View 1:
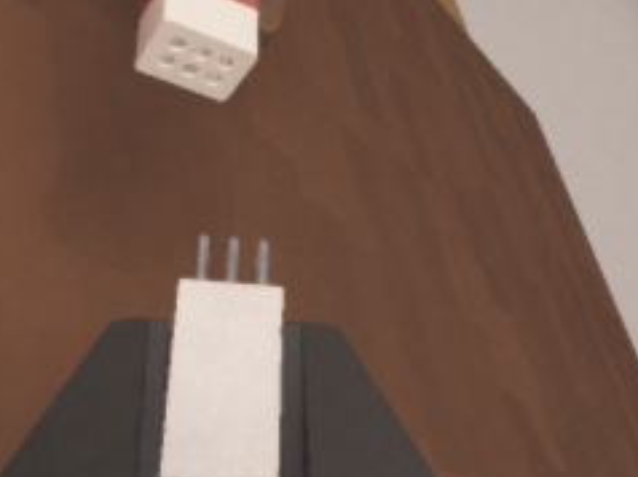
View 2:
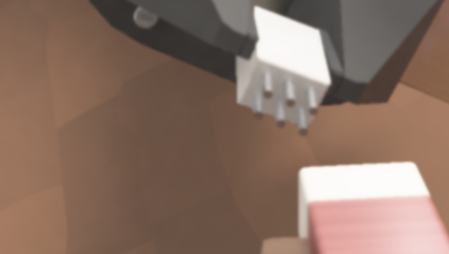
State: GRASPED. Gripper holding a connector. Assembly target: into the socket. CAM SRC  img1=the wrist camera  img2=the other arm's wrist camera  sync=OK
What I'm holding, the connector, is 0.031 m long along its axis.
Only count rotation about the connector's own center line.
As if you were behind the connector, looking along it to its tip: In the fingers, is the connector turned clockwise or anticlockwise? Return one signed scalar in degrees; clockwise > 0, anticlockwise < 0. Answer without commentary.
3
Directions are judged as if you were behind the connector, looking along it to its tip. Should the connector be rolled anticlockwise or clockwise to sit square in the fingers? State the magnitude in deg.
anticlockwise, 3 degrees
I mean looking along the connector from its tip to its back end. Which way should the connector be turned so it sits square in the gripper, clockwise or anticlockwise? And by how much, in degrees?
clockwise, 3 degrees
